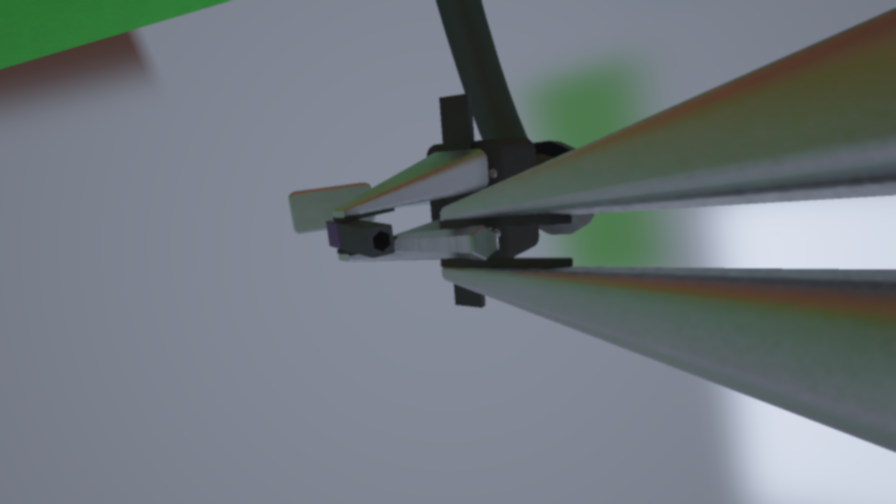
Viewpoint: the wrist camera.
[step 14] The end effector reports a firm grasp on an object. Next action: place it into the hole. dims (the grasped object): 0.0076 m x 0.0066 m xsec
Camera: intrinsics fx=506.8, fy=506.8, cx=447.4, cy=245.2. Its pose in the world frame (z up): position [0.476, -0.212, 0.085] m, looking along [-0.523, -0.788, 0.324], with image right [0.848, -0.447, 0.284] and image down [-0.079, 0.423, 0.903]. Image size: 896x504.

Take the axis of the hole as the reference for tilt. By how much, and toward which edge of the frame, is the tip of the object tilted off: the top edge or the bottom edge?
3° toward the bottom edge
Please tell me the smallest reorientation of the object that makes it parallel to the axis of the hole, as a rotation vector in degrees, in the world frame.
[6, -12, -14]
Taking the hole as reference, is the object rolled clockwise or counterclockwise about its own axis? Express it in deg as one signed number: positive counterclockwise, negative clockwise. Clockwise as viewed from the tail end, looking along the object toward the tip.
-4
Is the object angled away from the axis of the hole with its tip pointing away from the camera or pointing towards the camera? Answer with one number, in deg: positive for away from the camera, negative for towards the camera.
19
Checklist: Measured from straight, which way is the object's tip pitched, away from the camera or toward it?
The tip is pitched 19° away from the camera.
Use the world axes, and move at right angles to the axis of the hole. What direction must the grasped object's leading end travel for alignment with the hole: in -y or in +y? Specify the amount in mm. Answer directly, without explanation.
+y, 0.2 mm
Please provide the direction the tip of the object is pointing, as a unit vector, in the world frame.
[-0.77, -0.60, 0.22]
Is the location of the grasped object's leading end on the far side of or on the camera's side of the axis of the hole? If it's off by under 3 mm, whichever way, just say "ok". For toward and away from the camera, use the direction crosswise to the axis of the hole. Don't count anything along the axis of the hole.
ok
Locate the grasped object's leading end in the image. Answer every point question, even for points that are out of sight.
(404, 244)
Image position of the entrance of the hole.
(381, 241)
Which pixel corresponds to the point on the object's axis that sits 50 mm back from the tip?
(448, 243)
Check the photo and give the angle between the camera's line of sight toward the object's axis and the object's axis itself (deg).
14 degrees
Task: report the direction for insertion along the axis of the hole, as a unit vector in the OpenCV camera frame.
[-0.59, -0.11, 0.80]
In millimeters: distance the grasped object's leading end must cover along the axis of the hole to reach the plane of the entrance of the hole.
15.9 mm
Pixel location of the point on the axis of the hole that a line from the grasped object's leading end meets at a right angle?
(403, 245)
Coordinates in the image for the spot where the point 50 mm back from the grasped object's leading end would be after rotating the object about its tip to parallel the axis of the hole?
(498, 264)
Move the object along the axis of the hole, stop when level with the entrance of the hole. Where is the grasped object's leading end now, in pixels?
(382, 240)
